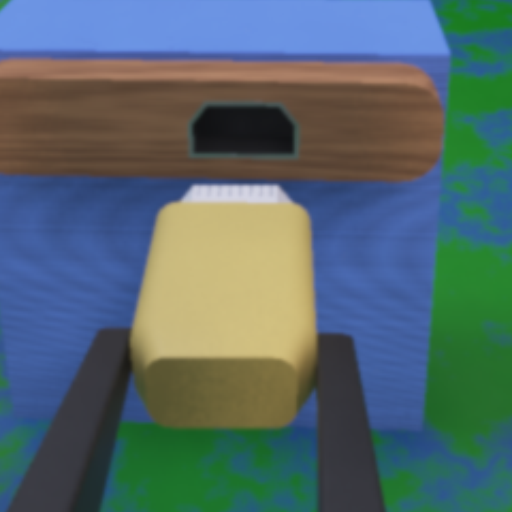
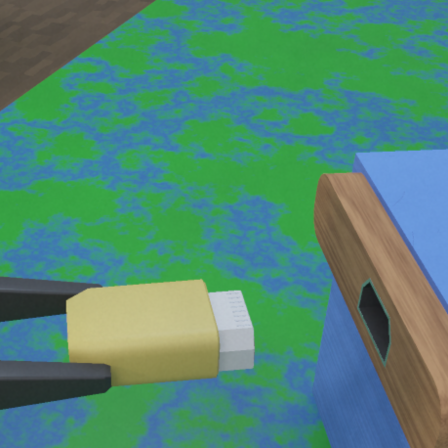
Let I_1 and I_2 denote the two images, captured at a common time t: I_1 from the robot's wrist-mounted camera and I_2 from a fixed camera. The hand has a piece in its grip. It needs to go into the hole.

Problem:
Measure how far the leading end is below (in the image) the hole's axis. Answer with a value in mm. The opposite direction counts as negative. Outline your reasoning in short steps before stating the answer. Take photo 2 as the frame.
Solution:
Leading end at x=245, y=324, hole at x=374, y=317
Gap along the axis ≈ 34.1 mm
Pushed straight in, it lands at x=376, y=318
Its miss has a component of 1.6 px down in the image
Scale that way ≈ 3.86 px/mm
Offset = 1.6 / 3.86 = 0.4 mm
So: +0.4
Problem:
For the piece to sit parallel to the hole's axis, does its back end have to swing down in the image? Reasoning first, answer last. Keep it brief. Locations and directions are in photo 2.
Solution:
Leading end at x=245, y=324
30 mm back along its center line: x=130, y=333
If it were straight, that would be at x=130, y=329
The difference has a component of 4.4 px down in the image
At about 3.9 px/mm, that's 4.4 / 3.9 = 1.1 mm
Its back end leans asin(1.1 / 30) = 2° that way, so its leading end points up in the image
So: No
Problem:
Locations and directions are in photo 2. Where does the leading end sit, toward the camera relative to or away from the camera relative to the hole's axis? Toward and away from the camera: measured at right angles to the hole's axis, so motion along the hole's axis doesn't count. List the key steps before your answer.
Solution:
Photo 2: leading end at x=245, y=324, hole at x=374, y=317
Photo 1: leading end at x=236, y=210, hole at x=243, y=130
Let g be the gap along the axis, d the offset away from photo 2's camera, and s the offset downward in photo 2
s ≈ 0.4 mm
In photo 2 it looks 31.8 mm out along the axis: 0.94 g + 0.33 d = 31.8
In photo 1 it looks 0.9 mm across the axis (right is positive): -0.65 d + 0.76 s = 0.9
Solving: g = 34.2 mm, d = -0.9 mm
So: Toward
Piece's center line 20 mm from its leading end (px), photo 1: x=230, y=277
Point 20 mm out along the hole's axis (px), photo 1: x=236, y=174
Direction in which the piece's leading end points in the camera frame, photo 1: [0.02, -0.40, 0.92]
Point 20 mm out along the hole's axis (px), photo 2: x=298, y=320
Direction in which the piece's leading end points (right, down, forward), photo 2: [1.00, -0.08, 0.03]
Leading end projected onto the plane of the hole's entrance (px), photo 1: x=248, y=128
